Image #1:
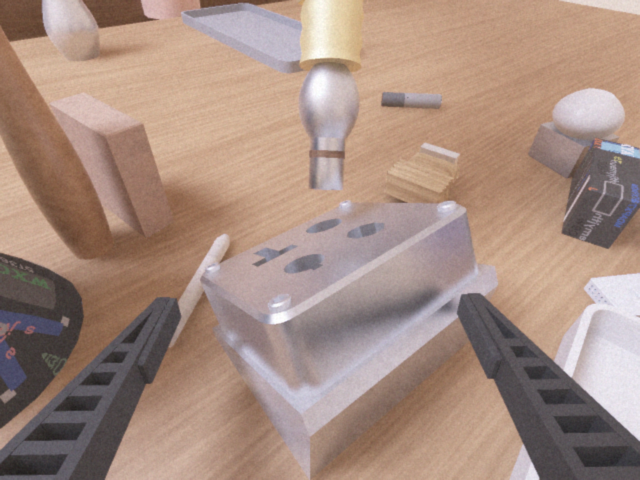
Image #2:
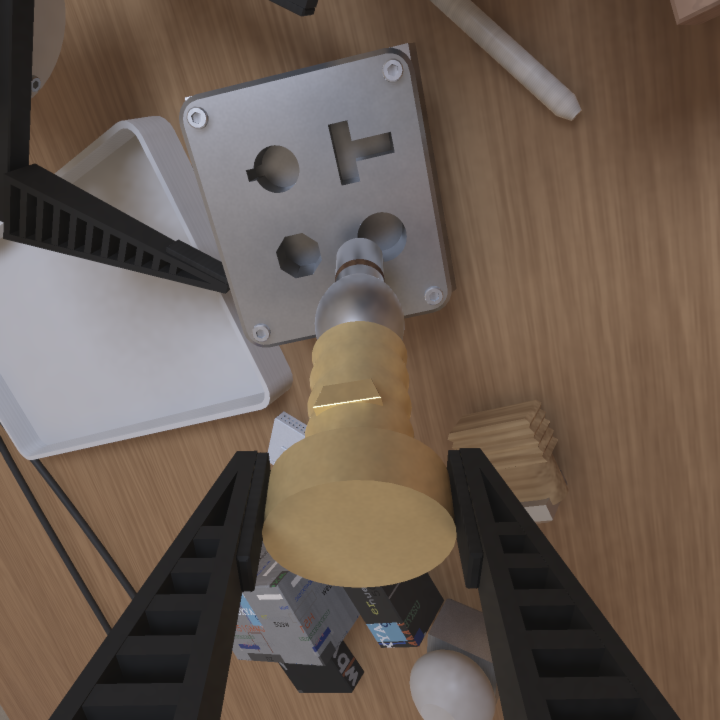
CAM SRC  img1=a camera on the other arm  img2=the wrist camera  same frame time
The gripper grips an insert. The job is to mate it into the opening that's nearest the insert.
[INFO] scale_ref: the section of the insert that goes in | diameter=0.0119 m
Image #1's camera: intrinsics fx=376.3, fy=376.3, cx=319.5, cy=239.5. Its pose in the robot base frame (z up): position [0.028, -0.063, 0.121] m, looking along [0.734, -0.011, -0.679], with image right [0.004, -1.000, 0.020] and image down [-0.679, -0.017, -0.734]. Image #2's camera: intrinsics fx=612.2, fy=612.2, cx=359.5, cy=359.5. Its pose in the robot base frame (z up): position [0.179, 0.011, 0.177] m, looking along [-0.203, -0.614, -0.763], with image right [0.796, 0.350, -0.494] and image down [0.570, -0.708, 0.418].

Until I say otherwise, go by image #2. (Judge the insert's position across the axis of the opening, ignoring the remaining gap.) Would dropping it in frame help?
No

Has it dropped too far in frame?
Yes

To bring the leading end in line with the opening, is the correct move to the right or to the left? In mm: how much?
6.2 mm right

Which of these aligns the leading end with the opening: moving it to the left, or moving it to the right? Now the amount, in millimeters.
6.2 mm right

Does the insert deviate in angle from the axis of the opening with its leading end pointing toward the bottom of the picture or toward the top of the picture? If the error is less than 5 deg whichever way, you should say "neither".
up

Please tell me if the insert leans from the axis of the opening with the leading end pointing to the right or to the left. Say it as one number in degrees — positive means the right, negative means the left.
0

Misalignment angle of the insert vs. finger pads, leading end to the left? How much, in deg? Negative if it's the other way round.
-1
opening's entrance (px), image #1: [323, 225]
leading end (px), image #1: [325, 189]
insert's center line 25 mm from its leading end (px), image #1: [328, 111]
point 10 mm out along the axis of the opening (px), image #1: [315, 199]
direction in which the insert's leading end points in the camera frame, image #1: [-0.03, 0.98, 0.19]
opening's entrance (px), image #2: [382, 237]
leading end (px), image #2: [359, 257]
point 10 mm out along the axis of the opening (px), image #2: [383, 244]
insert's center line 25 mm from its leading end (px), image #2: [359, 317]
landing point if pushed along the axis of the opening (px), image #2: [359, 247]
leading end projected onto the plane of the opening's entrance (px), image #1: [337, 225]

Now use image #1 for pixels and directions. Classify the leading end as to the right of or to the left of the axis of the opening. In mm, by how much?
4.5 mm right

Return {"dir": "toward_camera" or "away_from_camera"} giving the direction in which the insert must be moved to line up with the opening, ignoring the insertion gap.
{"dir": "away_from_camera"}

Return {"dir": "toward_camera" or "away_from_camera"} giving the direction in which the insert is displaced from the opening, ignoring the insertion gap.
{"dir": "toward_camera"}
